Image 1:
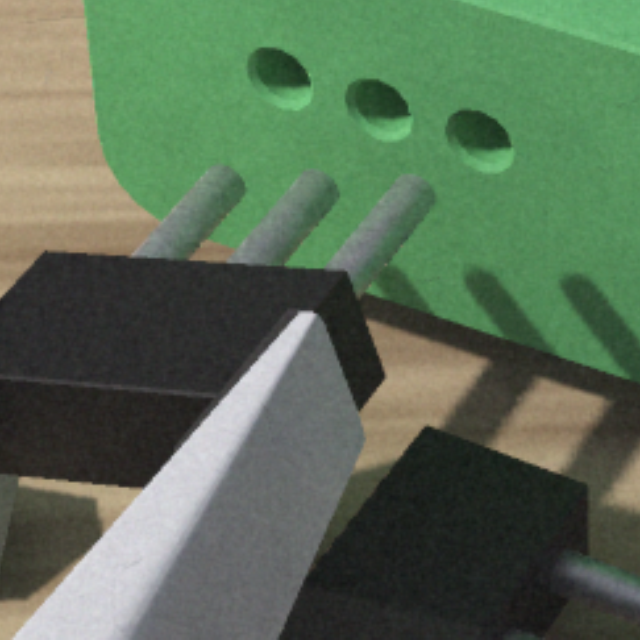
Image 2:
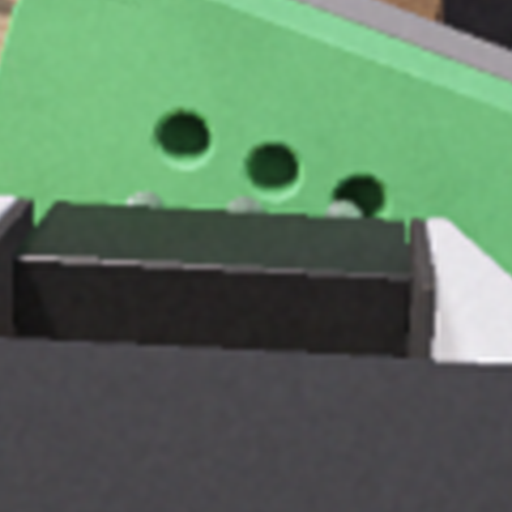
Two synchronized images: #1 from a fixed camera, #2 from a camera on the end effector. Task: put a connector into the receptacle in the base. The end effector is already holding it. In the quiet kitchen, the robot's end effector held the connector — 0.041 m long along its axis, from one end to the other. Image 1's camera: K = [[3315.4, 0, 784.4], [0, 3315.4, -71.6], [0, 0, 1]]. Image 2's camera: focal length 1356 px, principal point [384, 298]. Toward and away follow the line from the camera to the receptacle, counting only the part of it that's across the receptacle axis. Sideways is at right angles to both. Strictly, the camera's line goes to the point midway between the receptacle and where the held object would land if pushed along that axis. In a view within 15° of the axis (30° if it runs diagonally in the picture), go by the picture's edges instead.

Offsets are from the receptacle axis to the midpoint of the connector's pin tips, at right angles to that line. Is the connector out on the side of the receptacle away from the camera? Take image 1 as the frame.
Yes

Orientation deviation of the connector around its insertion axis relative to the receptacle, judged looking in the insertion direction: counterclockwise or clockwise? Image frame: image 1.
counterclockwise

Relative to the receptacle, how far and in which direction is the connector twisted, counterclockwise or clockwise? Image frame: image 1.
It's twisted 17° counterclockwise.

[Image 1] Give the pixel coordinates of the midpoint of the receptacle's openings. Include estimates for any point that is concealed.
[378, 109]

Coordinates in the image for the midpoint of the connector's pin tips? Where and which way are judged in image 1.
[319, 187]

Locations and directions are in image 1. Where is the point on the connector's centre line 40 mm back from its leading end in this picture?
[110, 433]

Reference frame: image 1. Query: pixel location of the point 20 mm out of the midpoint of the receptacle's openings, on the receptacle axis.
[282, 222]

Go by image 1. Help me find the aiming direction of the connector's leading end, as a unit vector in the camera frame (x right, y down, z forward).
[0.39, -0.53, 0.75]

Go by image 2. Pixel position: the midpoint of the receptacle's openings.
[273, 171]

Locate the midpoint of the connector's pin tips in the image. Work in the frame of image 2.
[244, 215]

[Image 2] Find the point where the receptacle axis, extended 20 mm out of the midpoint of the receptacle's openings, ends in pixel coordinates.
[263, 213]

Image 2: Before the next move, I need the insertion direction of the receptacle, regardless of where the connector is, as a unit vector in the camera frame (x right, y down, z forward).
[-0.02, -0.33, 0.94]

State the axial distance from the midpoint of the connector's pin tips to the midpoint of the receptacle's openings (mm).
9.7 mm

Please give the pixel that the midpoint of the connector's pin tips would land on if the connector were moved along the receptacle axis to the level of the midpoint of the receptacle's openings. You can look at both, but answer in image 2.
[250, 194]

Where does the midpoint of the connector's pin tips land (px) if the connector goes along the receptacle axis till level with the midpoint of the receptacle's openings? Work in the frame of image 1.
[365, 133]
